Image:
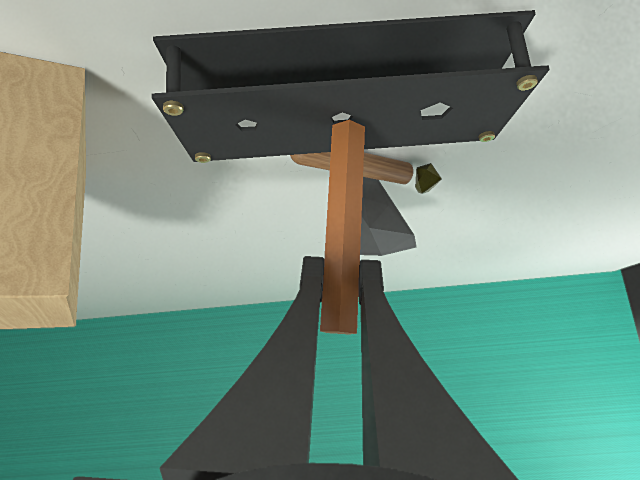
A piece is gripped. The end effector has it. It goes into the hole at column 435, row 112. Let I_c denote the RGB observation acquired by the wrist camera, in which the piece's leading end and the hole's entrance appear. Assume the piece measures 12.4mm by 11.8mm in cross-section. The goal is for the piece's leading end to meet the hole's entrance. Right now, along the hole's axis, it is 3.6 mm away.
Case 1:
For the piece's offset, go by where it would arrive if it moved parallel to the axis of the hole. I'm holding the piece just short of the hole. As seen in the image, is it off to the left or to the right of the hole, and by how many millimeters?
To the left, 33.6 mm
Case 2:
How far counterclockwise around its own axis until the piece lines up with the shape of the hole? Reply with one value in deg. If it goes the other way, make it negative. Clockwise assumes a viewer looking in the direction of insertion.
0
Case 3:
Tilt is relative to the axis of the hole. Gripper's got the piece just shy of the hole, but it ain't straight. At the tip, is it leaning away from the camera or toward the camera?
Away
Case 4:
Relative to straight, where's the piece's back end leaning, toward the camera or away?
It's leaning toward the camera.
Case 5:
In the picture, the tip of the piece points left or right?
right
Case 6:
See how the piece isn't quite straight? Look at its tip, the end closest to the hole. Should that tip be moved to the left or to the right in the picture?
Left
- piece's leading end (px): (348,128)
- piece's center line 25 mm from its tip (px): (345,188)
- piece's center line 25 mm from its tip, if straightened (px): (354,188)
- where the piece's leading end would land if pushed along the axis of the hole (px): (347,120)
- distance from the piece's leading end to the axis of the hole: 34.2 mm
